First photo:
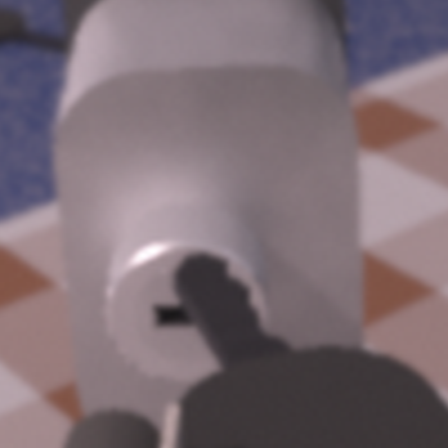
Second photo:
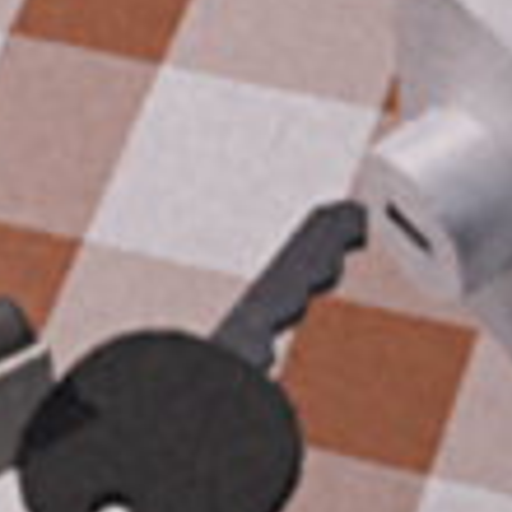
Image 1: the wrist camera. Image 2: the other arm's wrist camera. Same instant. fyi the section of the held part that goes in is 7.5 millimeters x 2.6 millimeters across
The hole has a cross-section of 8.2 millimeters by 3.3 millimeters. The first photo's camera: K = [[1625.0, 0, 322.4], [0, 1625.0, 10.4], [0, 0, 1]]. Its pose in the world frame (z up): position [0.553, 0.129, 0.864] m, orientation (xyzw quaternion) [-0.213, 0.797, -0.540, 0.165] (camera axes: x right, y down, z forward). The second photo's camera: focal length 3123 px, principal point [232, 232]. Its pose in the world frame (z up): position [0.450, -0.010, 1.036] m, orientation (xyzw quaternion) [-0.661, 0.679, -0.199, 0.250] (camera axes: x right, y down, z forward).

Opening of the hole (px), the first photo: [187, 314]
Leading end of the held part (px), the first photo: [195, 262]
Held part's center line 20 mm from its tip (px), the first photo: [257, 355]
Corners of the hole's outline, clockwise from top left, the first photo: [152, 304], [219, 300], [221, 324], [154, 328]
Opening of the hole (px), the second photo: [408, 228]
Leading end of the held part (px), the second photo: [358, 209]
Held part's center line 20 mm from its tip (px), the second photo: [252, 342]
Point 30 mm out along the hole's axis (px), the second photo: [186, 364]
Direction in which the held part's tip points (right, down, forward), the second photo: [0.58, -0.70, 0.42]
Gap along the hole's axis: 7.5 mm
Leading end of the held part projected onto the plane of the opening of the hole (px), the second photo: [414, 175]
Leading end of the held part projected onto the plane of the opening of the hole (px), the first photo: [196, 230]
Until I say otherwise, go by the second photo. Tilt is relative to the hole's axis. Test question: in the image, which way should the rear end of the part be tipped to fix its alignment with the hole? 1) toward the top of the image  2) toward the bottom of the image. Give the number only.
1
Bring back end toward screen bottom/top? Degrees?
Toward screen top, 18°
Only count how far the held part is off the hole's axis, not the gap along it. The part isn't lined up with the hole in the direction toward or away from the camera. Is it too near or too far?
Too near
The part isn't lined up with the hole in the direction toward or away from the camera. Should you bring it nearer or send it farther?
Farther
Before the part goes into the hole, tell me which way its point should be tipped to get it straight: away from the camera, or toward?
Toward
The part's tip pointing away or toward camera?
away
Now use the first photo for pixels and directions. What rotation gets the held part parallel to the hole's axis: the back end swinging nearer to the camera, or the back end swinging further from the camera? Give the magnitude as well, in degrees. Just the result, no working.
1° nearer
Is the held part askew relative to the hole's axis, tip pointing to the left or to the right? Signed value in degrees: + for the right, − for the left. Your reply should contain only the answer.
-20
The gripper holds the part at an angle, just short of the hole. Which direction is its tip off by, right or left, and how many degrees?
Left, 20 degrees
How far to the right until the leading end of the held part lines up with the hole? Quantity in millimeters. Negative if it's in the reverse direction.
-0.8
